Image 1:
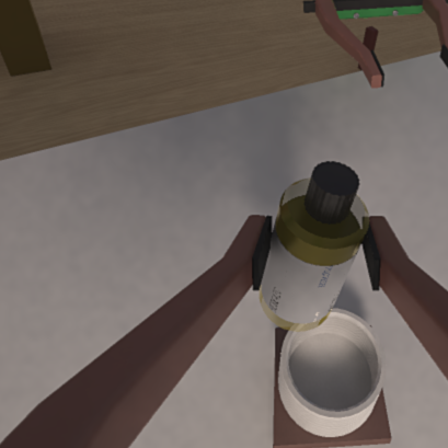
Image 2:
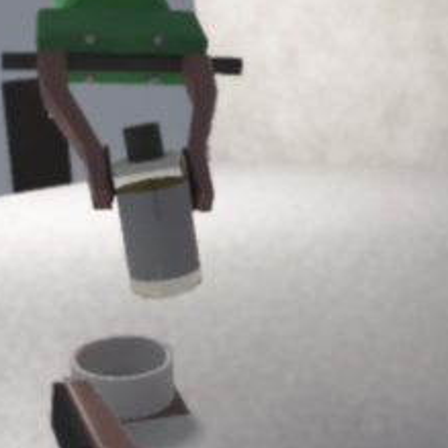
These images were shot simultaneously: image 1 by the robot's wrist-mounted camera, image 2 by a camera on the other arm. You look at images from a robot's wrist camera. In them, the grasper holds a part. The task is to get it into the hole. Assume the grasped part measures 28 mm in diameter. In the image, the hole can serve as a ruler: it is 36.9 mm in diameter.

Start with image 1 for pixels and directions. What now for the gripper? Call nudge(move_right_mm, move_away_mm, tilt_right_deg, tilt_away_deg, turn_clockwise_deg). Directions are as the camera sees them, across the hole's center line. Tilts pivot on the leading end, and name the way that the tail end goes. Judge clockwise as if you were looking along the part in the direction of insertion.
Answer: nudge(19.1, -3.4, -6, 1, 0)
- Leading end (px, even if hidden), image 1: (295, 297)
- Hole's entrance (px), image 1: (334, 357)
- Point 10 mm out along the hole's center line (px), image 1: (337, 344)
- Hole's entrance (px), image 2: (121, 355)
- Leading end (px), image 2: (167, 288)
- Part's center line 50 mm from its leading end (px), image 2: (146, 160)
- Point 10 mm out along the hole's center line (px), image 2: (120, 332)
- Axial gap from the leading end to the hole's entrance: 0.0297 m
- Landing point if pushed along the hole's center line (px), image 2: (168, 358)
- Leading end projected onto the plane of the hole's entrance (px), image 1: (290, 338)
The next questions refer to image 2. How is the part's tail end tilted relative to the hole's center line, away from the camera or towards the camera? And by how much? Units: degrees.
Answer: Away, 1°
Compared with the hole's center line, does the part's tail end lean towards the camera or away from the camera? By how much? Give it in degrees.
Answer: Away, 1°
